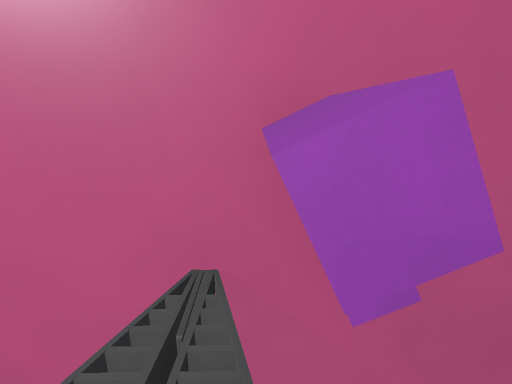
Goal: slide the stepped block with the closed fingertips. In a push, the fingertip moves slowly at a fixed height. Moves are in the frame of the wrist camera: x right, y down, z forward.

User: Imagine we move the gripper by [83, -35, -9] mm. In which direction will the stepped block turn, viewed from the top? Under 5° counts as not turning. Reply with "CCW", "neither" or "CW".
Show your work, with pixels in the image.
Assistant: The push goes from [205, 278] to [416, 194].
In the image, it goes mostly right.
The center of mass is at [342, 196]. Projected to the push's height, it's at [326, 180].
The push's line passes below the center of mass.
Pushing right, below the center of mass, turns it counterclockwise.
Answer: CCW

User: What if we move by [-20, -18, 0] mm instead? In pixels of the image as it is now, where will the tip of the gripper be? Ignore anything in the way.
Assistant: [157, 234]
